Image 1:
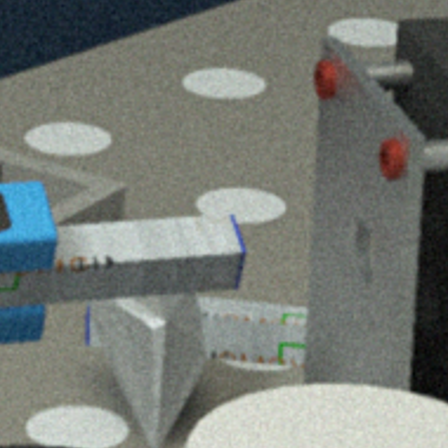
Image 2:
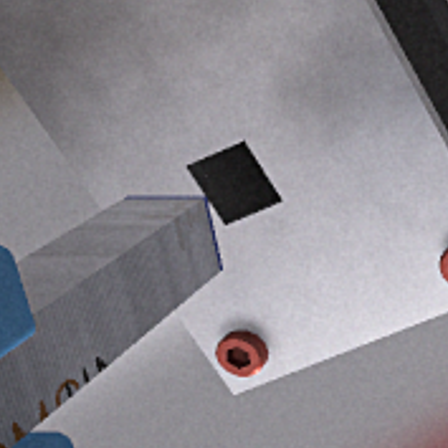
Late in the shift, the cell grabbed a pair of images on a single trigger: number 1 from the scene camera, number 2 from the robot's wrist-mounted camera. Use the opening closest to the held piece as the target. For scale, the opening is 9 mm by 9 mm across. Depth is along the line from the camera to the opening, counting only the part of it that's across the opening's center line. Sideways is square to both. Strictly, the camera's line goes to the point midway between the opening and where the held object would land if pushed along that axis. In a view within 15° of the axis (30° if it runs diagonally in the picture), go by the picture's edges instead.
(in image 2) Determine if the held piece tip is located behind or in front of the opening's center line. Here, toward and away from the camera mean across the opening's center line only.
in front

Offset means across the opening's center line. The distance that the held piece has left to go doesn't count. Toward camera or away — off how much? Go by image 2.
3.8 mm toward the camera.

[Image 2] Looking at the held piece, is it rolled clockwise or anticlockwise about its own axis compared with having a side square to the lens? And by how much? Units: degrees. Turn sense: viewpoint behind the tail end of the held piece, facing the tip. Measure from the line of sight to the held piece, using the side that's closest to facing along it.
clockwise, 33.1°

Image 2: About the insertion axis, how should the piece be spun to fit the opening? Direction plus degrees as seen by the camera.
CCW 22.4°

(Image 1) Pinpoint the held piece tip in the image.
(235, 251)

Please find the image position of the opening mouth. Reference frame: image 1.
(364, 252)

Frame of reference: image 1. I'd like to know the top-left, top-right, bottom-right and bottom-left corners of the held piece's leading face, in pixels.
(233, 213), (246, 252), (238, 289), (225, 251)

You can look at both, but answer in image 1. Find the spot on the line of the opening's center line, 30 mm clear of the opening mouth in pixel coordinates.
(186, 265)

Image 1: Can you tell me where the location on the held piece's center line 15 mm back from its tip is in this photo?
(146, 258)

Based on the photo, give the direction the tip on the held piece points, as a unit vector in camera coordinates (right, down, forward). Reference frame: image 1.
[0.96, -0.07, 0.26]

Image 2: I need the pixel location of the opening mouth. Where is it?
(234, 183)

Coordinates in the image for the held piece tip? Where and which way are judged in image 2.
(175, 233)

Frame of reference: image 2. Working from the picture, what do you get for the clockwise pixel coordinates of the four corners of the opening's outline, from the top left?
(185, 166), (244, 140), (283, 201), (225, 225)

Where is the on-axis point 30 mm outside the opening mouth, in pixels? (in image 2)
(95, 280)

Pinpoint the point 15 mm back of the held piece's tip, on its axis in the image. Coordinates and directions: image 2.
(93, 291)

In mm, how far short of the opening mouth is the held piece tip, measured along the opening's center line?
20.6 mm

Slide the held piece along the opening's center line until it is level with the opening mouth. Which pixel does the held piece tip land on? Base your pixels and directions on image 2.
(260, 173)

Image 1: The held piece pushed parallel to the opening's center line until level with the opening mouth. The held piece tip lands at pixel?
(357, 242)

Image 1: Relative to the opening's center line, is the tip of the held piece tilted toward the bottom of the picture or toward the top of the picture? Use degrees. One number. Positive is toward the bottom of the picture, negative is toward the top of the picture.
0.0

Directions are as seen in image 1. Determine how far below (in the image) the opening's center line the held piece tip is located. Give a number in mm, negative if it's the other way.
-1.7

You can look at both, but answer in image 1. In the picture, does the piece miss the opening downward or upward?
It misses upward in the picture.
